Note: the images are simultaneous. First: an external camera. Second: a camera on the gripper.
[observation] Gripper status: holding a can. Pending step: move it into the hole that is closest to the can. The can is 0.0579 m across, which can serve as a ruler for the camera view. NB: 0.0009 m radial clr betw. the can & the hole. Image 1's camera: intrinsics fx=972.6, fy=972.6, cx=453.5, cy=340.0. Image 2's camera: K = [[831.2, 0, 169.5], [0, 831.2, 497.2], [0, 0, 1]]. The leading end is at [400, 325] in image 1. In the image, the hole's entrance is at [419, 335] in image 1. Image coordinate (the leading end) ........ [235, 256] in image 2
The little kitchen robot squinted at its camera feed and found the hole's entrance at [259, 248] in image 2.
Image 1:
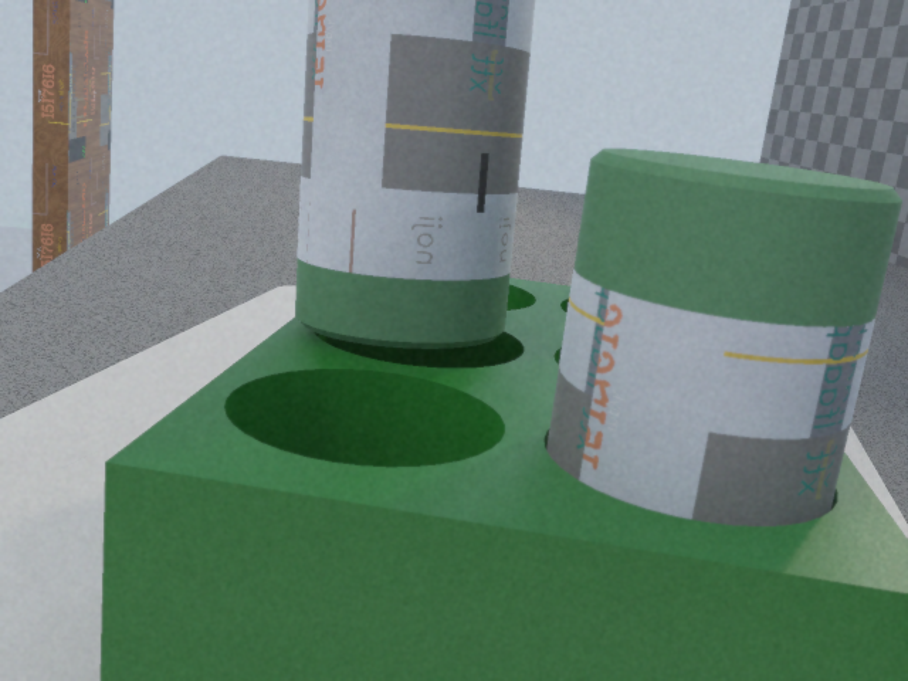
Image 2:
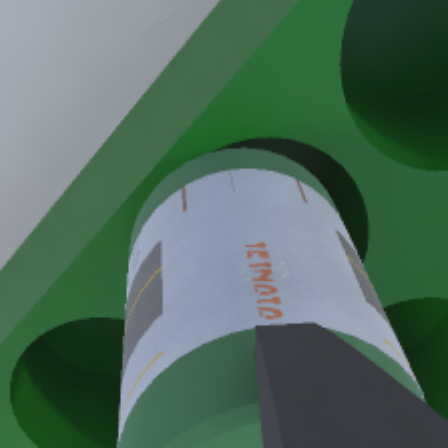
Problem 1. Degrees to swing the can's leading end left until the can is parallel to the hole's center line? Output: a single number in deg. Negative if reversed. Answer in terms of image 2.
-1

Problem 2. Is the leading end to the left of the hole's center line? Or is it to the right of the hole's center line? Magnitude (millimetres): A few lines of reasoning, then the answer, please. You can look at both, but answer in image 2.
Leading end at [235, 256], hole at [259, 248]
Gap along the axis ≈ 3.4 mm
Pushed straight in, it lands at [234, 250]
Its miss has a component of 25.1 px left
Scale that way ≈ 3.67 px/mm
Offset = 25.1 / 3.67 = 6.8 mm
=> left, 6.8 mm

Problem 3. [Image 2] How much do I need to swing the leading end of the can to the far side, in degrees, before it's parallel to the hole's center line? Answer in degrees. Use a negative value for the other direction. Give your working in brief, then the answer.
Leading end at [235, 256]
50 mm back along its center line: [251, 346]
If it were straight, that would be at [251, 357]
The difference has a component of 10.9 px to the near side
At about 3.71 px/mm, that's 10.9 / 3.71 = 2.9 mm
Its rear end leans asin(2.9 / 50) = 3° that way, so its leading end points to the far side
=> -3
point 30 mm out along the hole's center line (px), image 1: [430, 230]
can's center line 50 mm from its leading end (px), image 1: [412, 141]
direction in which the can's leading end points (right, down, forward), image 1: [-0.08, 0.97, 0.21]
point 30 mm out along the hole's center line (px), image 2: [271, 303]
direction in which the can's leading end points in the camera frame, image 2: [-0.01, -0.63, 0.77]
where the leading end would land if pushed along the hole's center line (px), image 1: [399, 337]

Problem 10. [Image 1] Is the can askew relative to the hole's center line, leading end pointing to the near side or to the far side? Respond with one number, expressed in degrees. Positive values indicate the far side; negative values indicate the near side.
-3

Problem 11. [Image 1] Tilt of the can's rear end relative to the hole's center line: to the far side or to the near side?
far side

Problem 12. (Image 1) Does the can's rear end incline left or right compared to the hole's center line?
left

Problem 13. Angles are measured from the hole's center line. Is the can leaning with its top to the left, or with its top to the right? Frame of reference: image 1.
Top to the left
